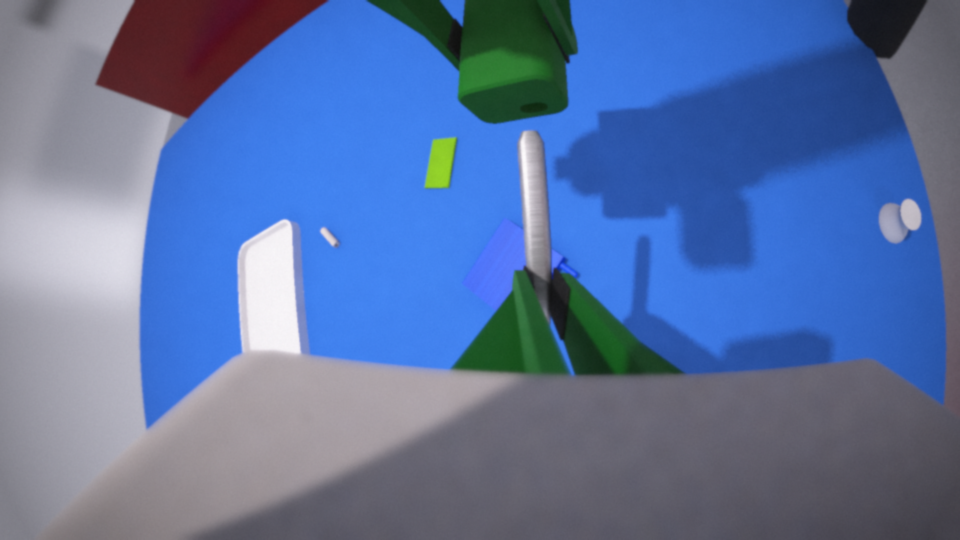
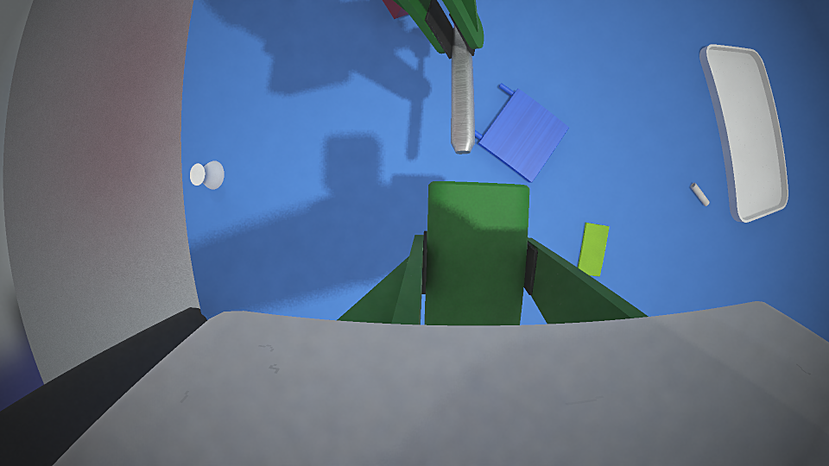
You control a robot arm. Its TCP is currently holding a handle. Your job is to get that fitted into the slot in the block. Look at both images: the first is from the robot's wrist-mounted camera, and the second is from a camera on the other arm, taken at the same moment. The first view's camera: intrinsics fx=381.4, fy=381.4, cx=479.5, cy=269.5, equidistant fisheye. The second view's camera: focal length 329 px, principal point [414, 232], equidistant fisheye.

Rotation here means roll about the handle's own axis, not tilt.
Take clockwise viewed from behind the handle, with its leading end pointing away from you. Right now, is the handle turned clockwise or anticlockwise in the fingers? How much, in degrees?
8 degrees anticlockwise

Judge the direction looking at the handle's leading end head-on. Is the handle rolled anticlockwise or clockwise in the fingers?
Clockwise

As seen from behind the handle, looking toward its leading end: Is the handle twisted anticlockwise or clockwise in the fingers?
Anticlockwise
